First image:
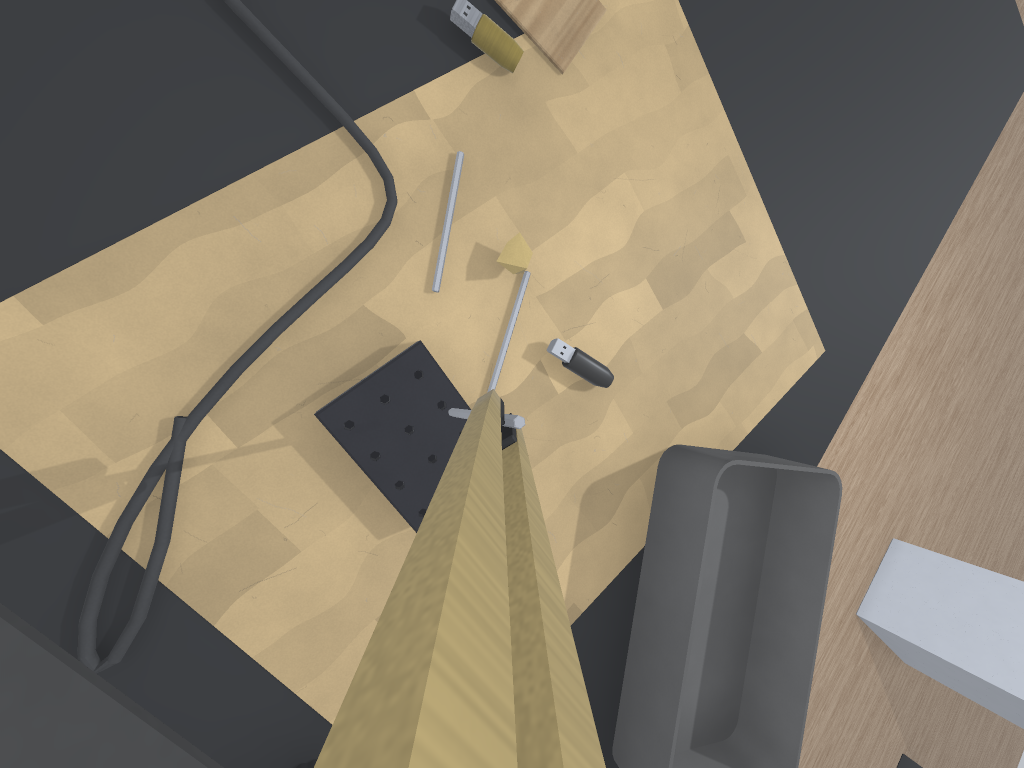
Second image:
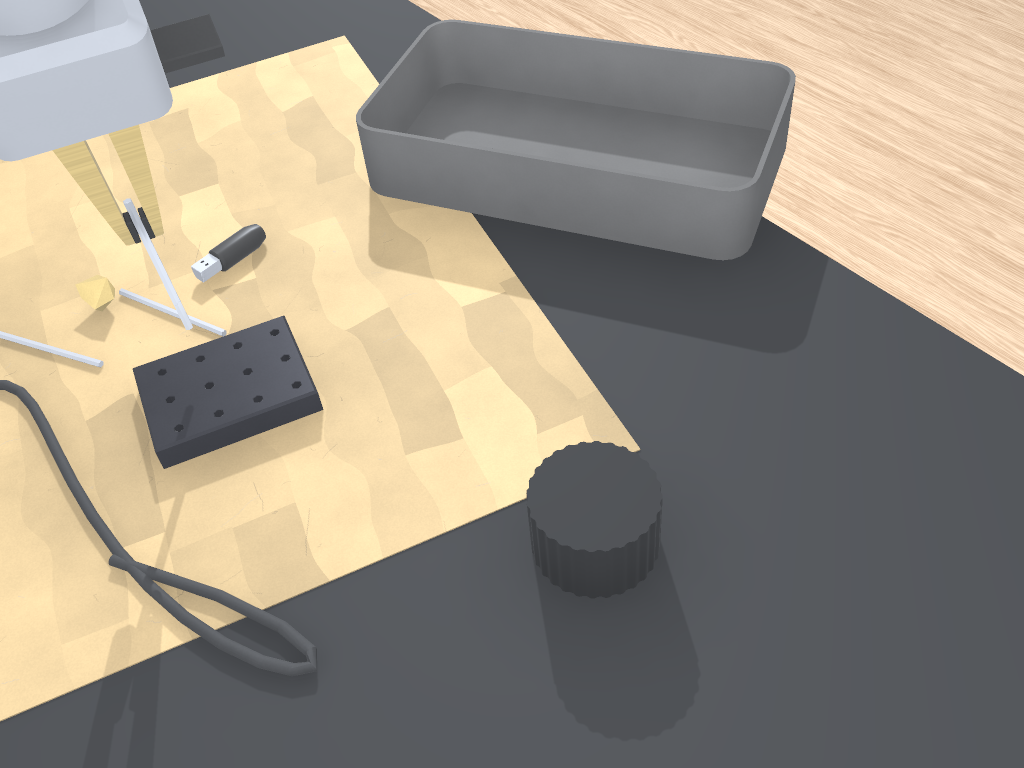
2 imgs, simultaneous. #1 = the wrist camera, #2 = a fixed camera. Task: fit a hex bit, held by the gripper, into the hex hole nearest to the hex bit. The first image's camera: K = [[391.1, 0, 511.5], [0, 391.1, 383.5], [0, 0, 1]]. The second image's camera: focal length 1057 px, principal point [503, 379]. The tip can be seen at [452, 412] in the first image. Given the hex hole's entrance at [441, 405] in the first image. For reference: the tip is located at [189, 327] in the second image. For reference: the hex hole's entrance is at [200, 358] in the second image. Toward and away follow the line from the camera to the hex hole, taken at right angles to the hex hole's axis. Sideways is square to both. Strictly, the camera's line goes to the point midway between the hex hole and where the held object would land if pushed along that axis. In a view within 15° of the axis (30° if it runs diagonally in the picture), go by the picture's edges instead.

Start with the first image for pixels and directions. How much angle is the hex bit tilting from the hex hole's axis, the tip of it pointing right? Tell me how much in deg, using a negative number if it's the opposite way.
-2
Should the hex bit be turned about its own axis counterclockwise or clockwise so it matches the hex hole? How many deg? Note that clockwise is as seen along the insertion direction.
Hard to tell from this view: somewhere between 20 deg clockwise and 10 deg counterclockwise. A closer look or another angle would help.
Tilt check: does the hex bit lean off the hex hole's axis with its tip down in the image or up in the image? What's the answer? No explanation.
down
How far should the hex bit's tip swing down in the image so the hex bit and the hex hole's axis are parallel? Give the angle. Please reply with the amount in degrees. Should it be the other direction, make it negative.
-5
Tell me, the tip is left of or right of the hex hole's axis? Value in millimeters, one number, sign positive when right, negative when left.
0.5
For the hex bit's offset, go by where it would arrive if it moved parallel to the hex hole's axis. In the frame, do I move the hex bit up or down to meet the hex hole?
up
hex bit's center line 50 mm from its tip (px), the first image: [495, 418]
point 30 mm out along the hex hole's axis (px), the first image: [457, 413]
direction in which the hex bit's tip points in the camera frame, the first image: [-0.40, 0.03, 0.92]
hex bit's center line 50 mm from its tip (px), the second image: [144, 235]
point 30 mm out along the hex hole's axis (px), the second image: [179, 310]
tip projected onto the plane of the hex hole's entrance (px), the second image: [202, 358]
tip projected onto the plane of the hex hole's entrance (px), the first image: [442, 407]
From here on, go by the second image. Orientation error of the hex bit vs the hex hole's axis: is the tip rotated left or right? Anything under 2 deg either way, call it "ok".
right
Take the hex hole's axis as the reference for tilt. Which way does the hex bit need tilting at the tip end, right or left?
Left
